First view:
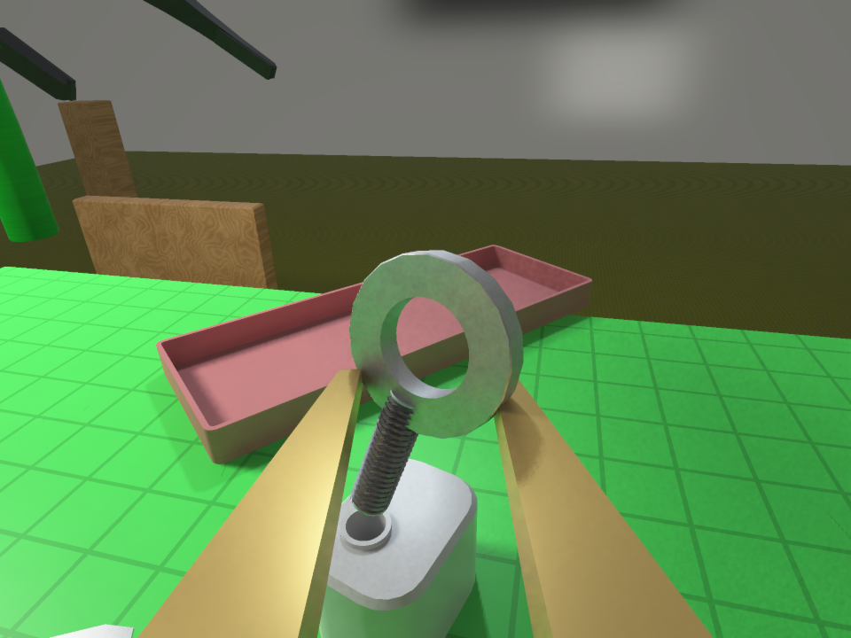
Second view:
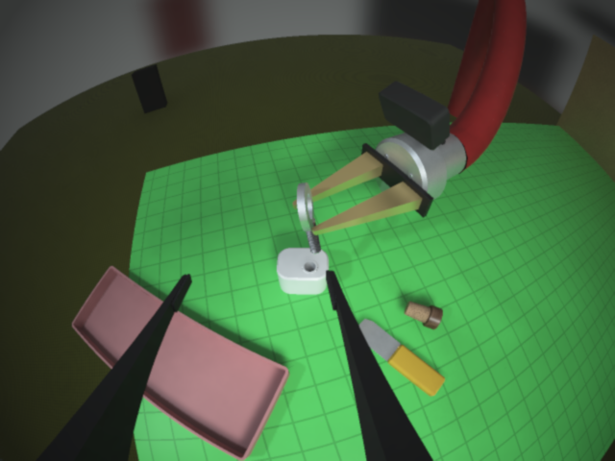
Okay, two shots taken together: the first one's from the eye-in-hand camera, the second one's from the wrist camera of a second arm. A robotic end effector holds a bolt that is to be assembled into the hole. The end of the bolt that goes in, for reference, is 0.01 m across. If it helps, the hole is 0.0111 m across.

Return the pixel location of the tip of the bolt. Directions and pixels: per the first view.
(369, 500)

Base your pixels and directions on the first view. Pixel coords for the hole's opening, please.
(365, 524)

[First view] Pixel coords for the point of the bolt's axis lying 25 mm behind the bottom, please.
(399, 422)

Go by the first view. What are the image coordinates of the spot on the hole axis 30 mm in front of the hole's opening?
(356, 438)

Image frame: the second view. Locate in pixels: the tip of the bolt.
(316, 250)

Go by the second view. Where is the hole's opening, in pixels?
(309, 266)

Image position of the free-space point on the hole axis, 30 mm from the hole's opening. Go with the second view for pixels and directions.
(309, 248)

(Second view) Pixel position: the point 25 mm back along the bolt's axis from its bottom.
(311, 228)

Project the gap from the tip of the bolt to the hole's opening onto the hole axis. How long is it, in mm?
17 mm

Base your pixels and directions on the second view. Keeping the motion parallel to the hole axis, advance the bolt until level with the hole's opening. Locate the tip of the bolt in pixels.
(315, 260)

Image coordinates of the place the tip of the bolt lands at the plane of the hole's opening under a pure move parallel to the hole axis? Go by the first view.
(374, 549)

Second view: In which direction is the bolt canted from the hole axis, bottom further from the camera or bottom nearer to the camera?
Nearer

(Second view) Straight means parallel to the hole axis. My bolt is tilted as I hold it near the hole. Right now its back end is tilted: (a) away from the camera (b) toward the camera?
a

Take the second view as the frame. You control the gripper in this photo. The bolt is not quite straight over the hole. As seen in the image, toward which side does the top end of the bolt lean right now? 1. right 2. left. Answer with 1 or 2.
2

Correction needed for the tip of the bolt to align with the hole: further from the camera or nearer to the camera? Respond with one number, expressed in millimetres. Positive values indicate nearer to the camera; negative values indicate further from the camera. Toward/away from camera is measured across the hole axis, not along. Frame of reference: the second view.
+7

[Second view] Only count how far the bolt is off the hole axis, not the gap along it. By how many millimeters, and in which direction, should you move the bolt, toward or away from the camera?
7 mm toward the camera

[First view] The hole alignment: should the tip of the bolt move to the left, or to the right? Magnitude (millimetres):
2 mm left

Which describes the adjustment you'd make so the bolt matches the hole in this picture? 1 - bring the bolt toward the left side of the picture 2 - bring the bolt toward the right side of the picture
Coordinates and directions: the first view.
1
